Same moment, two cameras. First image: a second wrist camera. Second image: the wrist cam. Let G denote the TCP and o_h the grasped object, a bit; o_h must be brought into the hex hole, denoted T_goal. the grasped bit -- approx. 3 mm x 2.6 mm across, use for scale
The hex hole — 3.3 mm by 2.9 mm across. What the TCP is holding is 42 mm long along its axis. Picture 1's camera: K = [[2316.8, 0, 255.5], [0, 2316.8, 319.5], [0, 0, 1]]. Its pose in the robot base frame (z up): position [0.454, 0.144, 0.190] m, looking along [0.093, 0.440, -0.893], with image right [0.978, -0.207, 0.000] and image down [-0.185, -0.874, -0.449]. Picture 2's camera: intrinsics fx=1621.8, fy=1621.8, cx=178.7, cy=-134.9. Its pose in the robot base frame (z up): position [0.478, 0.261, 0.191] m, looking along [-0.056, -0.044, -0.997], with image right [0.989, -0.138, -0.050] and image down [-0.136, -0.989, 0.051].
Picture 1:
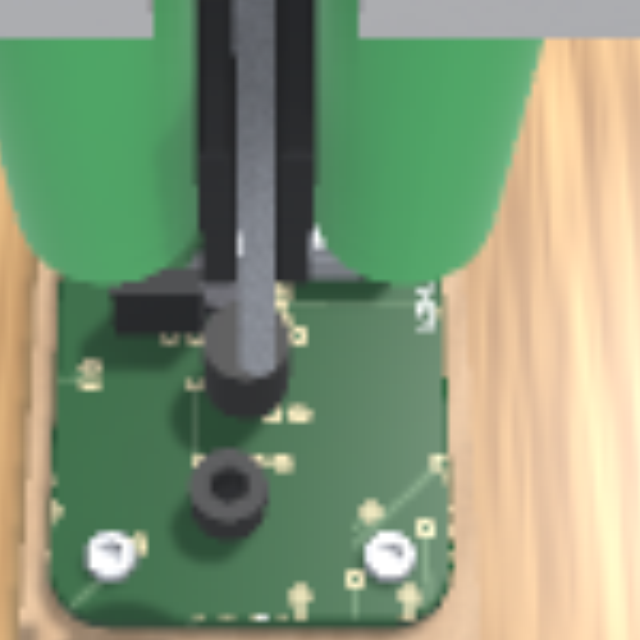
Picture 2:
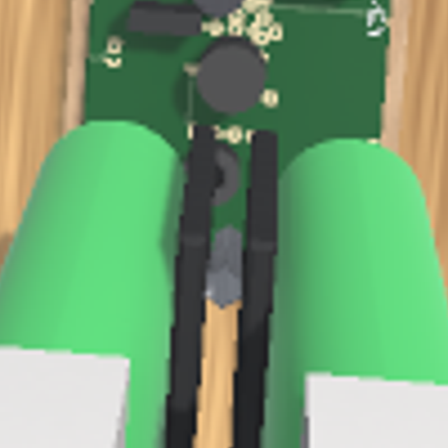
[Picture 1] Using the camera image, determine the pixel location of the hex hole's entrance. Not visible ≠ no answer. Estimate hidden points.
[228, 484]
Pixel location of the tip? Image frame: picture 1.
[258, 362]
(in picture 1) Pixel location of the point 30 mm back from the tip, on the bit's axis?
[256, 80]
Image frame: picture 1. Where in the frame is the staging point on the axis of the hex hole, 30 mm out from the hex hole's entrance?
[224, 324]
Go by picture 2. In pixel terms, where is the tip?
[229, 241]
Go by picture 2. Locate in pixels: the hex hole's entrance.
[211, 177]
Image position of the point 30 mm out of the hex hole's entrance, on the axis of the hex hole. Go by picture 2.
[201, 254]
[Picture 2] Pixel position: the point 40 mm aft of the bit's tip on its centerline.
[223, 284]
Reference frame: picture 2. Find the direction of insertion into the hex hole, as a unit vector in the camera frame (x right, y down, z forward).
[0.05, -0.05, 1.00]
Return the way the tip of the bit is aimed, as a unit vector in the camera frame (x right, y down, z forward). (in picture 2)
[0.04, 0.15, 0.99]
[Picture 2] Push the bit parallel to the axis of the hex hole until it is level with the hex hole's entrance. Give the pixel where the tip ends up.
[233, 180]
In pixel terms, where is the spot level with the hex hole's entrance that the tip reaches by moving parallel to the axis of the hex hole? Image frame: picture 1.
[258, 486]
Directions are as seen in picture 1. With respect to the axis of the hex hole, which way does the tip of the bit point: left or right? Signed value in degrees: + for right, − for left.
0.2
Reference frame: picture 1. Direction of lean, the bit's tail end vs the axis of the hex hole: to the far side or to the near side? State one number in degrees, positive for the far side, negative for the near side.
11.6
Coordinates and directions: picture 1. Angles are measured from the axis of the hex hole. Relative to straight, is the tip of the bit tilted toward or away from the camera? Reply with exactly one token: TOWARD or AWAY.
TOWARD
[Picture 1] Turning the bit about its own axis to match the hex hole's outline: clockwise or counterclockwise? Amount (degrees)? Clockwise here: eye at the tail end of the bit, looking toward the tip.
Hard to tell from this view: probably between 31.0 degrees clockwise and 9.0 degrees counterclockwise. I'd look again from closer, or from another side.
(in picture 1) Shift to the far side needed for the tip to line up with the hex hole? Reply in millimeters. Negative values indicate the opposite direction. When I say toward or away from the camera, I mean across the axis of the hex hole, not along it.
0
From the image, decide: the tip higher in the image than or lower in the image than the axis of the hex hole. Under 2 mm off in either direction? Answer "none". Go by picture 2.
none
